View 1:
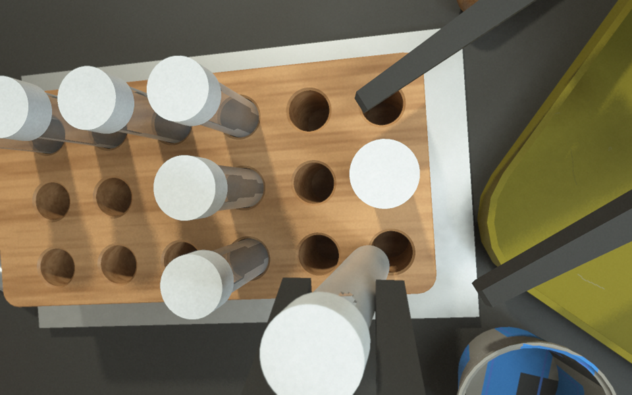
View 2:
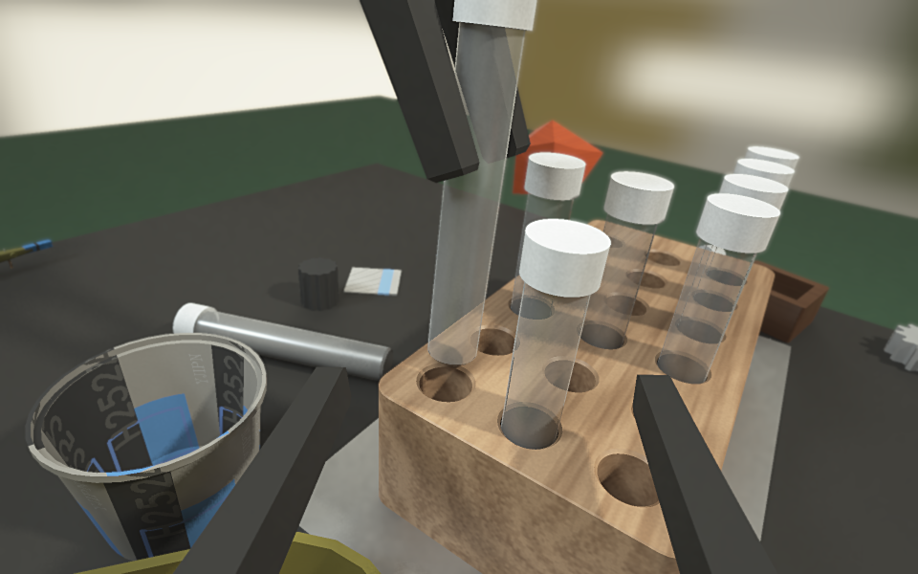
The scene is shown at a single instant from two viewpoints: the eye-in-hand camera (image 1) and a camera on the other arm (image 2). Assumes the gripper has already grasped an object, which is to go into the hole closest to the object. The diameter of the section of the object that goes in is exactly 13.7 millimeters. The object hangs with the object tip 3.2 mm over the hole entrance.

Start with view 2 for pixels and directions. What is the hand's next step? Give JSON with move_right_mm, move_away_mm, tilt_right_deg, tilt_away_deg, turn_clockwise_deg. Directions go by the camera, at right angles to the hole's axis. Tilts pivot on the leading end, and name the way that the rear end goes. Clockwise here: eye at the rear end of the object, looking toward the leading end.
{"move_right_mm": -0.9, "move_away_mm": -8.4, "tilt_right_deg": -2, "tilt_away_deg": -3, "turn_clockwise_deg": 0}
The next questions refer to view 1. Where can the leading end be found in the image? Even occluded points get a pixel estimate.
(368, 265)
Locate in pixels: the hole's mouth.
(391, 252)
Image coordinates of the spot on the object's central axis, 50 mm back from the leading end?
(347, 299)
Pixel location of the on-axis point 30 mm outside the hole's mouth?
(391, 266)
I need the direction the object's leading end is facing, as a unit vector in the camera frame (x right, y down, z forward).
[0.20, -0.02, 0.98]
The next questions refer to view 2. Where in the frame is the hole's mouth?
(446, 381)
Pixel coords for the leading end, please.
(452, 352)
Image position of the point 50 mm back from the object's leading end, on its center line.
(474, 175)
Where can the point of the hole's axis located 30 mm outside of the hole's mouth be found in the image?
(454, 283)
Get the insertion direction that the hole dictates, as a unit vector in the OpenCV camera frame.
[-0.08, 0.87, 0.49]
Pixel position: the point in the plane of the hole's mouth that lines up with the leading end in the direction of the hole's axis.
(451, 362)
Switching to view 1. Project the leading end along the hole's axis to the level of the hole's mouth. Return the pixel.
(369, 263)
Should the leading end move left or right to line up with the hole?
Right
